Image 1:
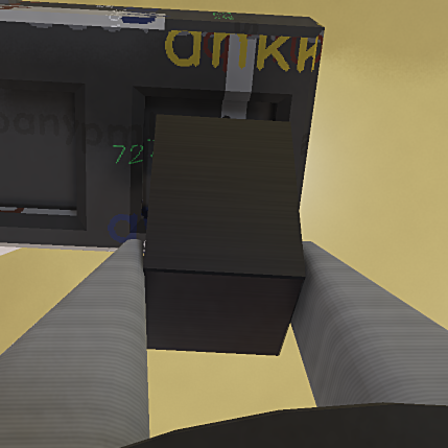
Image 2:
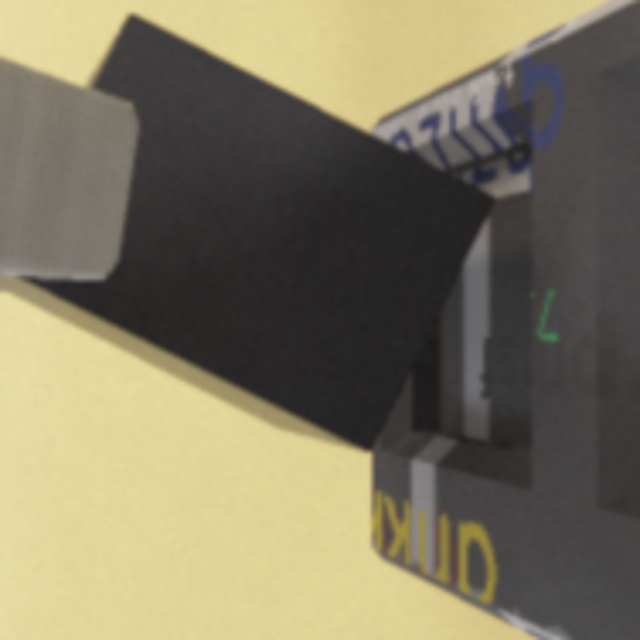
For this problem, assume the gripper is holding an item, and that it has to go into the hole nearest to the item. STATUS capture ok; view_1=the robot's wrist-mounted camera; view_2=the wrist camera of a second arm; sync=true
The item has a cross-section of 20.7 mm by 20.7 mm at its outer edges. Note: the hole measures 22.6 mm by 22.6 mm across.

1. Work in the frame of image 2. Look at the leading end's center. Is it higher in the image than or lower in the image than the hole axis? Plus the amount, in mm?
Lower, 2 mm
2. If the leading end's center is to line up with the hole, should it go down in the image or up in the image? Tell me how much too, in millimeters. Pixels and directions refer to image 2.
Up, 2 mm
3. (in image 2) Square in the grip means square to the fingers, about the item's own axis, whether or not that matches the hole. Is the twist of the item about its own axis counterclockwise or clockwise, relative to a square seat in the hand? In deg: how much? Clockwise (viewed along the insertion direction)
Counterclockwise, 1.8°
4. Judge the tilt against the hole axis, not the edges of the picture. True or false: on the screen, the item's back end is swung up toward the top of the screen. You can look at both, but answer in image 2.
True
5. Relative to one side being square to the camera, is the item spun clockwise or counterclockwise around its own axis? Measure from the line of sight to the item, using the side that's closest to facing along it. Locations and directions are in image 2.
Counterclockwise
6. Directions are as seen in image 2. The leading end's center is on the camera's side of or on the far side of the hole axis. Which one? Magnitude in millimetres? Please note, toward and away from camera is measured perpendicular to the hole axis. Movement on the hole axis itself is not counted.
Far side, 1 mm
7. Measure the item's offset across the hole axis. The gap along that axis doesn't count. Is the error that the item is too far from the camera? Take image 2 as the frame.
Yes
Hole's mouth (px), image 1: (207, 166)
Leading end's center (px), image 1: (217, 164)
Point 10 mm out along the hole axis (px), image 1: (209, 186)
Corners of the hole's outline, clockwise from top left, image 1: (144, 98), (279, 105), (264, 229), (140, 223)
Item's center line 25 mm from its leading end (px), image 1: (217, 288)
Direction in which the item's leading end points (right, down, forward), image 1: [0.03, -0.79, 0.61]
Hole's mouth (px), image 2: (445, 301)
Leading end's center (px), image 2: (378, 327)
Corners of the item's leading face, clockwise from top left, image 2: (384, 225), (499, 197), (371, 455), (282, 431)
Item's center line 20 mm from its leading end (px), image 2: (158, 216)
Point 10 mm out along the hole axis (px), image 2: (319, 301)
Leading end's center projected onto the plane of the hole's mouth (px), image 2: (437, 327)
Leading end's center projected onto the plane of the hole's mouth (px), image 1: (216, 155)
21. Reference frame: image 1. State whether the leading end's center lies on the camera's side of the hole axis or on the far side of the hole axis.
Camera's side
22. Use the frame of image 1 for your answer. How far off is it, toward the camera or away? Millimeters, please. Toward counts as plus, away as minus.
+2 mm
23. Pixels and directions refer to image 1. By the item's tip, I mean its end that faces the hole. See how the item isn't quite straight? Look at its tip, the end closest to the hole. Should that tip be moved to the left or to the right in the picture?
Left
